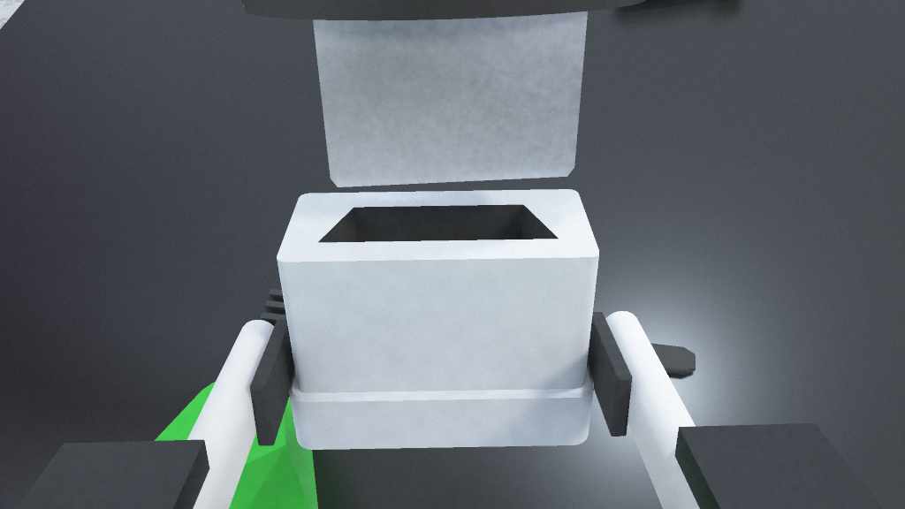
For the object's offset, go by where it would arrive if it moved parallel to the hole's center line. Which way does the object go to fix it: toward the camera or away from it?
Toward the camera, 1.6 mm.

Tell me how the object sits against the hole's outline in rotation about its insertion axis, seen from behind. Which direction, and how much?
Counterclockwise, 4 degrees

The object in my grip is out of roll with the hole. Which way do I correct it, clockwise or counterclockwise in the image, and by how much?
Clockwise, by 4°.

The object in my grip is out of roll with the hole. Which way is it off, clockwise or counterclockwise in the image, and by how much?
Counterclockwise, by 4°.

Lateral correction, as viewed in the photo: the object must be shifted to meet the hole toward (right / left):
Left

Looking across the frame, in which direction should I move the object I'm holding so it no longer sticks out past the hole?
To the left.

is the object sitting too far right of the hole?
yes
